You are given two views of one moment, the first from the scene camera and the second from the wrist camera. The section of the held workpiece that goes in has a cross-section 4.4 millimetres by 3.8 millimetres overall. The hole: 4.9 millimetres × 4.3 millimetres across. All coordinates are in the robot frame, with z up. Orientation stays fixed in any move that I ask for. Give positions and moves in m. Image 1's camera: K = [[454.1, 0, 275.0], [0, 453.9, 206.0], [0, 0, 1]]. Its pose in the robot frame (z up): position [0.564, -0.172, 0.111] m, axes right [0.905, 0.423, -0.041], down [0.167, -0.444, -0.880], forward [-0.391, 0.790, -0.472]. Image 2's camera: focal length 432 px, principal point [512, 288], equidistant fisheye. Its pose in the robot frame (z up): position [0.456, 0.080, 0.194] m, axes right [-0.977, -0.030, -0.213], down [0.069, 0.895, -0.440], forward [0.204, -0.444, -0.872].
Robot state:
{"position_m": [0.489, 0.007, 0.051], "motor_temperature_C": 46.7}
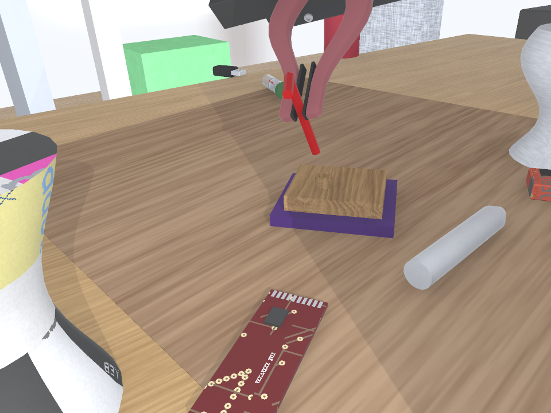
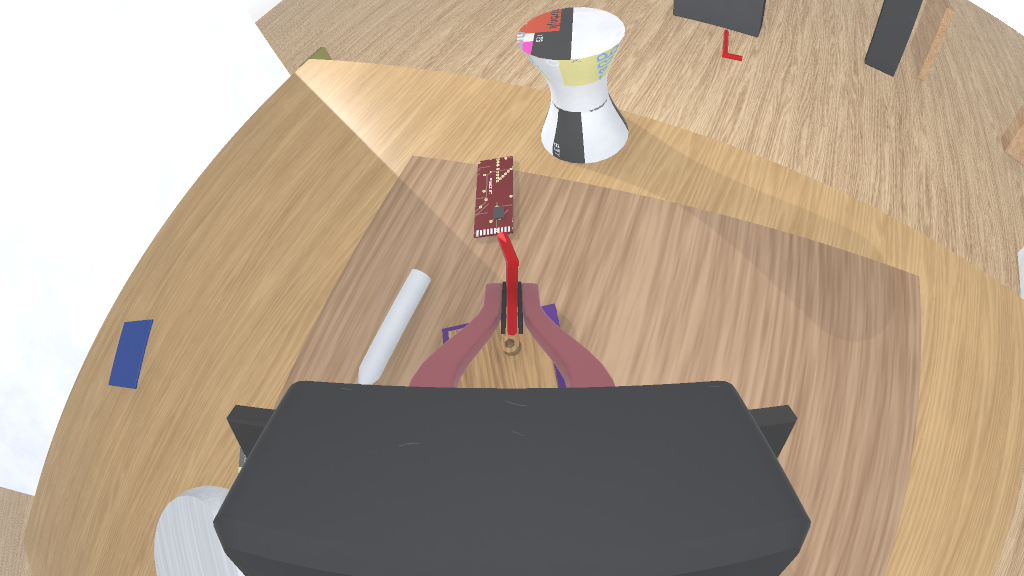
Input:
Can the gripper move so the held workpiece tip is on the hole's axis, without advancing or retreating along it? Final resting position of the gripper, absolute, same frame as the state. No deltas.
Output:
[0.493, 0.008, 0.051]

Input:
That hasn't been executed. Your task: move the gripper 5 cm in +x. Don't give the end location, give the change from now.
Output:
[0.050, 0.000, 0.000]
